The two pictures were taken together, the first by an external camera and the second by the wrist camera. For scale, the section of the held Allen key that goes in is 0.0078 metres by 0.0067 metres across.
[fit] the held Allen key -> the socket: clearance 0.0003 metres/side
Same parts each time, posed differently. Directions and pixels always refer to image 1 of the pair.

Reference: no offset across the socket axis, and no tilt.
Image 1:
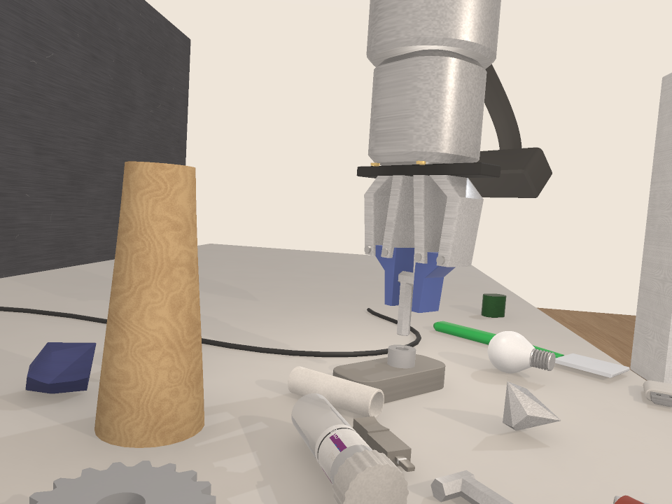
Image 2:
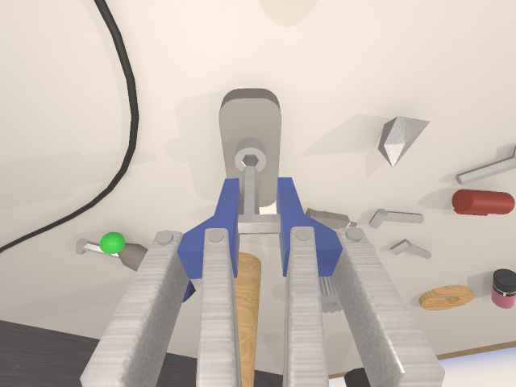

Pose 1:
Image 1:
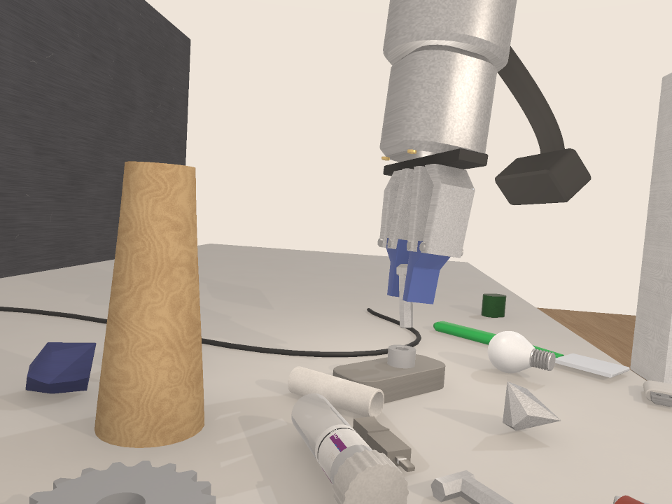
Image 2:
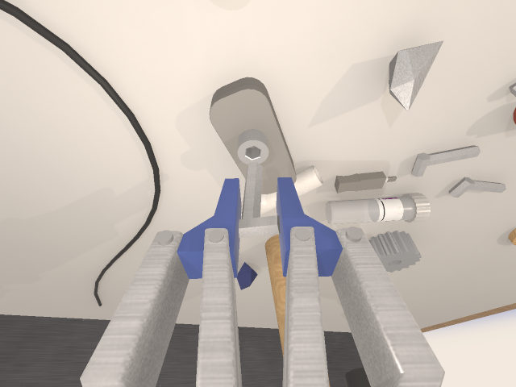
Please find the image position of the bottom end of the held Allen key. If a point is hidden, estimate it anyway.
(406, 327)

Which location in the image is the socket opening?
(402, 348)

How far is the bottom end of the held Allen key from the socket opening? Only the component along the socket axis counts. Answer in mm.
12.4 mm

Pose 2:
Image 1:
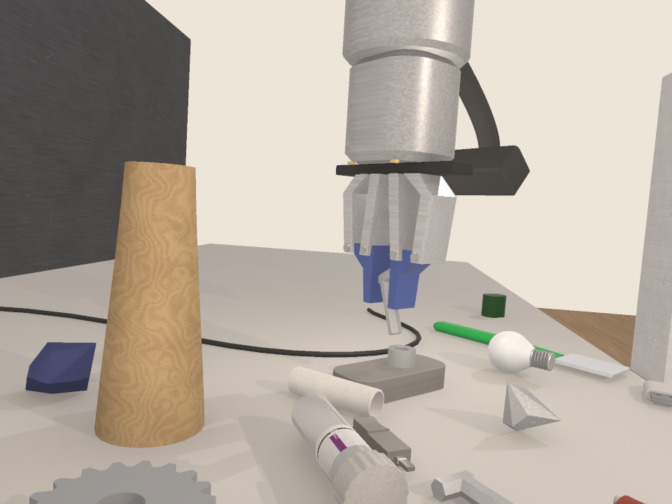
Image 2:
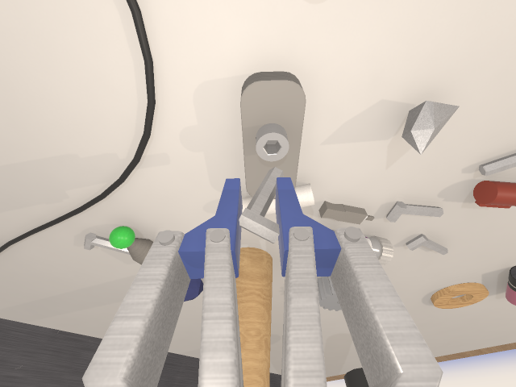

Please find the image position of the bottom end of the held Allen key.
(395, 334)

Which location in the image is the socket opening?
(402, 348)

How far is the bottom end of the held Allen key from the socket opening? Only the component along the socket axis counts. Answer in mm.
9.5 mm

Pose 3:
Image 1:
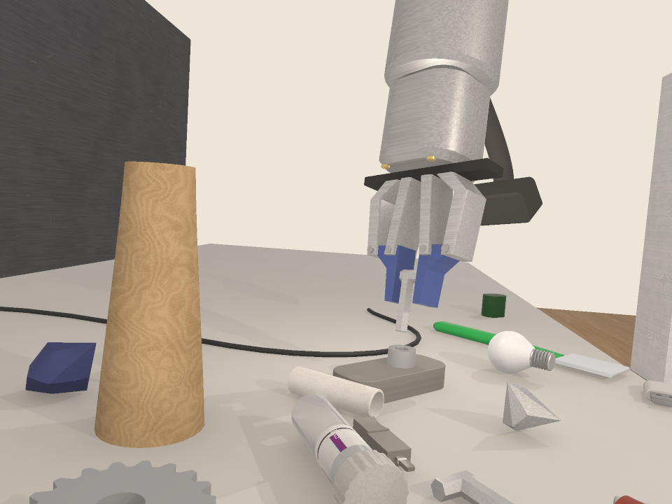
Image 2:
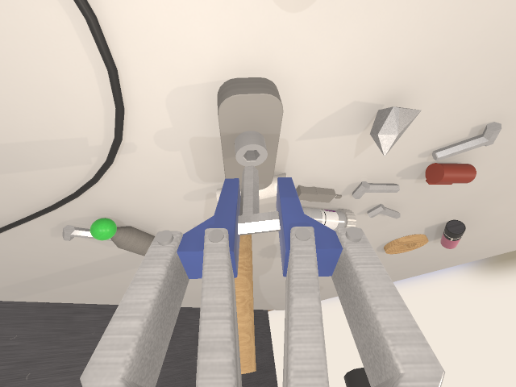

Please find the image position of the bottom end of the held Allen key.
(400, 331)

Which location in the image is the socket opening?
(402, 348)

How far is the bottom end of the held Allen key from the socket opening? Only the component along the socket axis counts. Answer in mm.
9.4 mm

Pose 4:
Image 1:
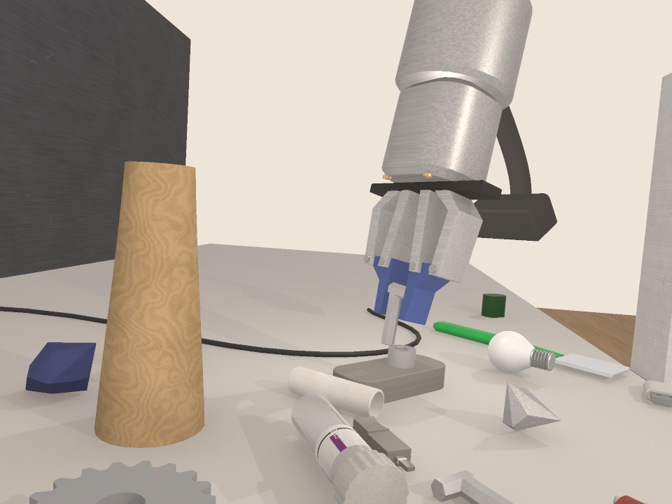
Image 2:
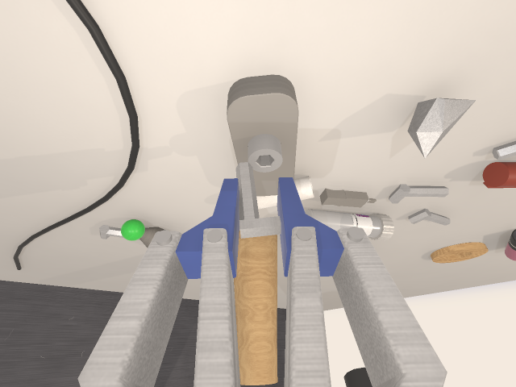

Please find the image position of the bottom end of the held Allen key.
(387, 343)

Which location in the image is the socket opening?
(402, 348)

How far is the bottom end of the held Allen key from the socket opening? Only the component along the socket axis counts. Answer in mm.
0.5 mm
